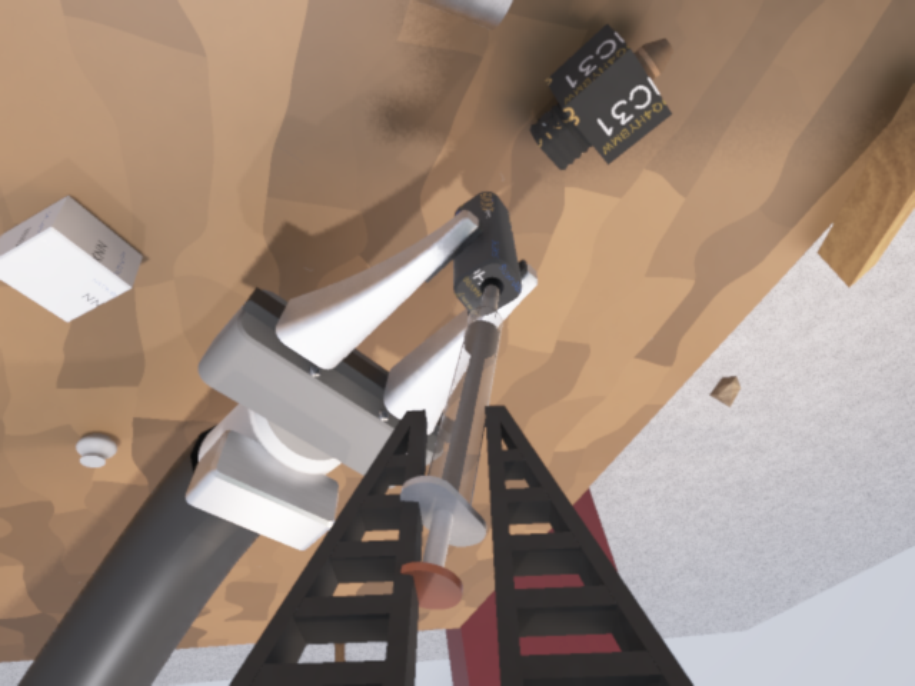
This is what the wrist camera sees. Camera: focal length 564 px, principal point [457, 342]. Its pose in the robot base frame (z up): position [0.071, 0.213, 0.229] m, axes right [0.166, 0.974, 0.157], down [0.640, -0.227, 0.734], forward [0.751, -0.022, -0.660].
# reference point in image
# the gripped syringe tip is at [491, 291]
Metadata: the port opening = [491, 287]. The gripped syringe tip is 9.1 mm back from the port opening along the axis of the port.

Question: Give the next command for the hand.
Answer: Tilt the gripped syringe's tail end 9° to the right, pivoting on its tip. Shift the gripped syringe 4.2 mm further from the camera. Then push it straight in.
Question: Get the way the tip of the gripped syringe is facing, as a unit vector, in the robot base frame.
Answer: [0.24, 0.27, -0.93]
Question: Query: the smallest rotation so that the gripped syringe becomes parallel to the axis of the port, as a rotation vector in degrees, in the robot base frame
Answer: [-9, 2, -2]
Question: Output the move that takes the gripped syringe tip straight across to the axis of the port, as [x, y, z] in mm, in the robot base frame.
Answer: [4.1, -0.3, 0.9]
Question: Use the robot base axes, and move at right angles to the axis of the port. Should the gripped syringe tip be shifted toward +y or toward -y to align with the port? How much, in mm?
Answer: 0.3 mm -y
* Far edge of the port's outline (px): [492, 297]
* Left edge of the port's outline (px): [479, 288]
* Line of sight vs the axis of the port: 31°
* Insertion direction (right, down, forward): [0.00, -0.60, 0.80]
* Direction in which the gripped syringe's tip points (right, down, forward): [0.16, -0.59, 0.79]
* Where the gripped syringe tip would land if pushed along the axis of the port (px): [490, 276]
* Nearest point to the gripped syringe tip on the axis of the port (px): [493, 302]
